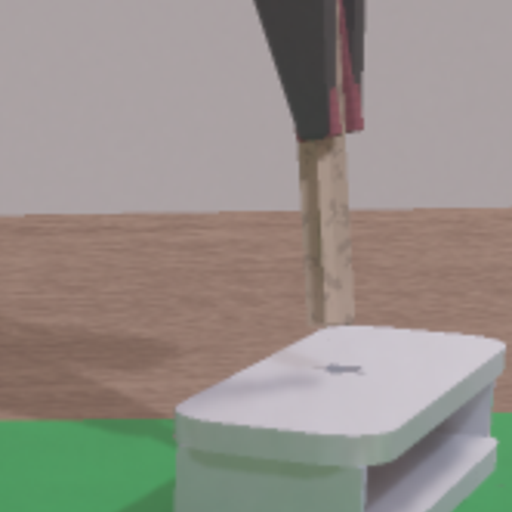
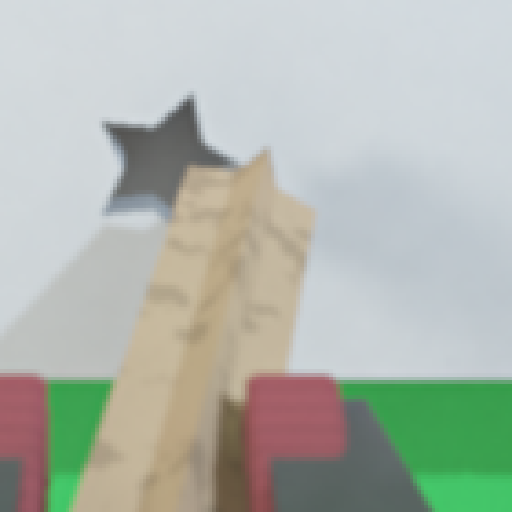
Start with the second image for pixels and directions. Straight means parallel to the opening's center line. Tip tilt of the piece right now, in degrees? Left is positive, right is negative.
-8.1°
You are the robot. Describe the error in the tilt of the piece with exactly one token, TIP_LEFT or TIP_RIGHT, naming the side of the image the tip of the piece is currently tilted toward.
TIP_RIGHT
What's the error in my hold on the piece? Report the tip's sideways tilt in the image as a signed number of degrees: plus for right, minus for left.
8.1°
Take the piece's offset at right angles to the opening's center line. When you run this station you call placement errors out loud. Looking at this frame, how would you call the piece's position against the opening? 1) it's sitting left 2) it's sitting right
2
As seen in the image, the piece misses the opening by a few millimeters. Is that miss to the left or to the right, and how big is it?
To the right, 5.9 mm
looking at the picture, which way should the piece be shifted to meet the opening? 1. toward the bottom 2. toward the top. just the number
2
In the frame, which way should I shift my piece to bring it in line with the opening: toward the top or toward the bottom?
top
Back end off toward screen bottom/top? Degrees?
Toward screen bottom, 9.0°
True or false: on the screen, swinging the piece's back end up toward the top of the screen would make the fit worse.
False
